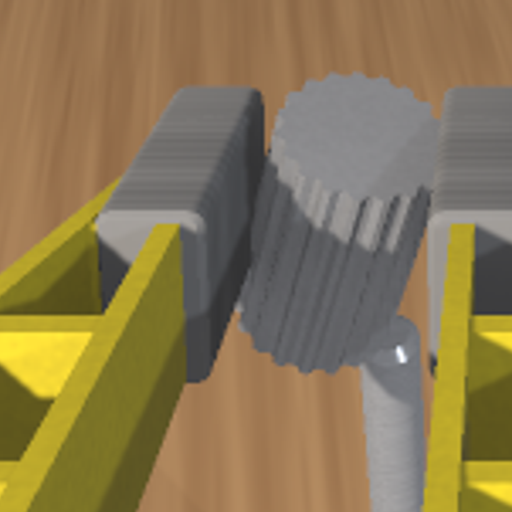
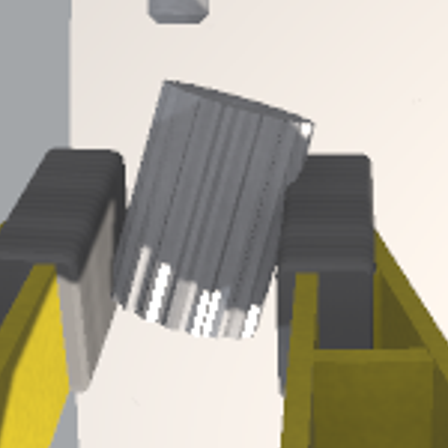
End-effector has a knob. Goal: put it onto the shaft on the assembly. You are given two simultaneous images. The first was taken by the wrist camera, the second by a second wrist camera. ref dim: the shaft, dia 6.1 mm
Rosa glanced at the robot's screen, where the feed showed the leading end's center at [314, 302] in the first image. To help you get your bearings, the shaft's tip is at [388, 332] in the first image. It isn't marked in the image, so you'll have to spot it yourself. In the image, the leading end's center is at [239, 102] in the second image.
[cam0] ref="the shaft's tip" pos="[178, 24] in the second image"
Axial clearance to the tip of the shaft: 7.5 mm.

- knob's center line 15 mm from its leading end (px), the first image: [348, 188]
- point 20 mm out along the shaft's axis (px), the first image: [379, 179]
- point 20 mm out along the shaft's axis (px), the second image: [179, 223]
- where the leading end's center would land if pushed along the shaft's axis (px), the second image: [239, 24]
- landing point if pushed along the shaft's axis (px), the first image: [319, 357]
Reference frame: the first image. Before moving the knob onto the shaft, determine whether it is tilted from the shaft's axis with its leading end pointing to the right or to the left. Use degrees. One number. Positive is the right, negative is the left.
-15
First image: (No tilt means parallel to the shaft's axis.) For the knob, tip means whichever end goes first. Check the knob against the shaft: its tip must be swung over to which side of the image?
Right
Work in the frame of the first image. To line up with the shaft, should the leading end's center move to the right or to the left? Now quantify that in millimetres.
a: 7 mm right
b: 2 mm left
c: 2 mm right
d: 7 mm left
a
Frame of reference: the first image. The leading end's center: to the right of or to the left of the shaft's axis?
left
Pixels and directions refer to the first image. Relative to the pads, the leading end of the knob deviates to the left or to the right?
left
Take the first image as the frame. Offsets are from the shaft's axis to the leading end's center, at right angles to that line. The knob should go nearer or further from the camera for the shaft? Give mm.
Further, 2 mm.
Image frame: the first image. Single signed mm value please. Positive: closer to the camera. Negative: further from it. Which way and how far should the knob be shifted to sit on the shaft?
-2
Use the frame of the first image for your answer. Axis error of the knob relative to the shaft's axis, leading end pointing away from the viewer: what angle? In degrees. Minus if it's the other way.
+3
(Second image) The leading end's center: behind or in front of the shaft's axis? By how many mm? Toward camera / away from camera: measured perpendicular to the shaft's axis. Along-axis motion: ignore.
4 mm in front
